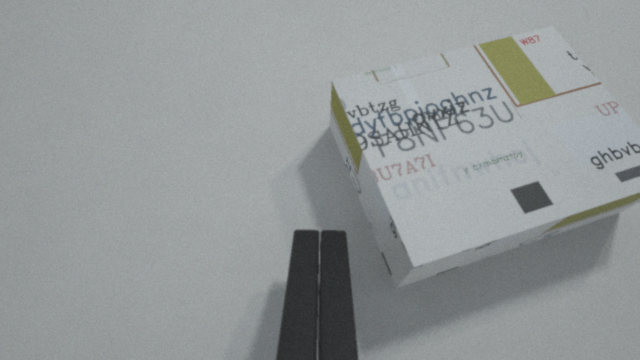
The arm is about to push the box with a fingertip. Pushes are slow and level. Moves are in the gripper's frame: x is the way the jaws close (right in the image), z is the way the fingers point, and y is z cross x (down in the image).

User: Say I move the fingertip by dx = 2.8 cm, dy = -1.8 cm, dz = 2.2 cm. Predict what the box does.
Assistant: It slides, and turns clockwise by about 10° (seen from above).

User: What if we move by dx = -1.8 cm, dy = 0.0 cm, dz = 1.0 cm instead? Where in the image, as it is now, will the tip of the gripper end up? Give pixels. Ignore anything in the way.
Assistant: (257, 225)

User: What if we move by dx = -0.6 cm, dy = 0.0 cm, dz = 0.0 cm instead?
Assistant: (294, 246)

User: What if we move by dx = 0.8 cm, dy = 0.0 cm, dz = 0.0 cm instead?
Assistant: (349, 247)

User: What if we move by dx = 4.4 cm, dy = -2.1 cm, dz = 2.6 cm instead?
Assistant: (472, 141)
